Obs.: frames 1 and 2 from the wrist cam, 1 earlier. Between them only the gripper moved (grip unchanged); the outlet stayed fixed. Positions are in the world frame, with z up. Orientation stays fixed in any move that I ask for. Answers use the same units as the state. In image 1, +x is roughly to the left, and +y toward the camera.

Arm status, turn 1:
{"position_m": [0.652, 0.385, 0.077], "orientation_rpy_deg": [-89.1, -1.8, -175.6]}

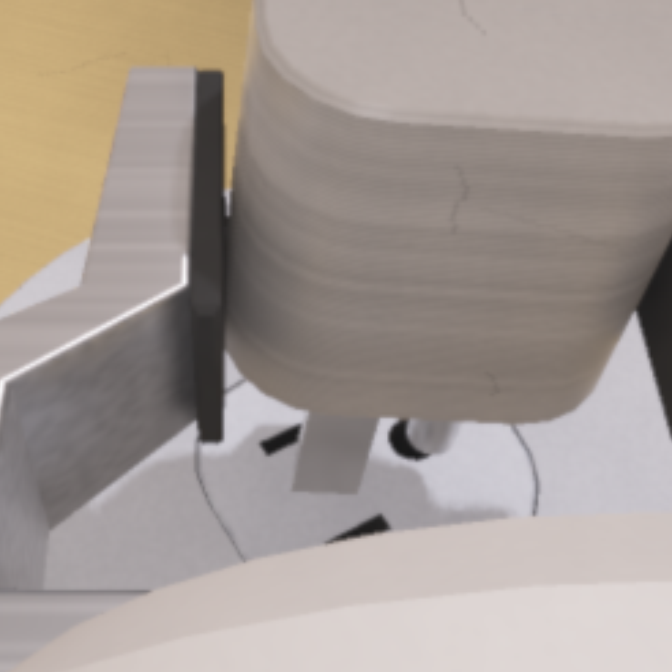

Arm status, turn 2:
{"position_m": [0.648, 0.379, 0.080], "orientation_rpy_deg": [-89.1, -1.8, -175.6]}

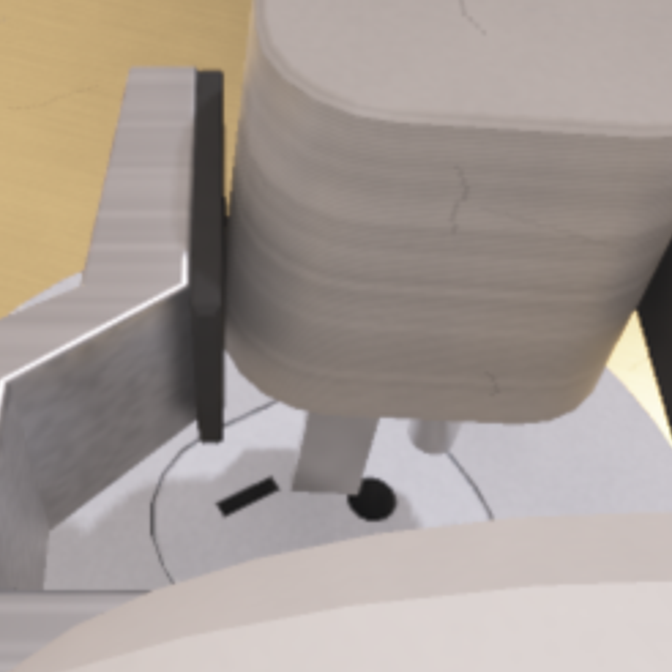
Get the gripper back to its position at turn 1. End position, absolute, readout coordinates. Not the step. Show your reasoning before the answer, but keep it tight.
Now at [0.648, 0.379, 0.080]
Move by [0.004, 0.006, -0.003]
x: 0.648 + 0.004 = 0.652
y: 0.379 + 0.006 = 0.385
z: 0.080 - 0.003 = 0.077
Answer: [0.652, 0.385, 0.077]
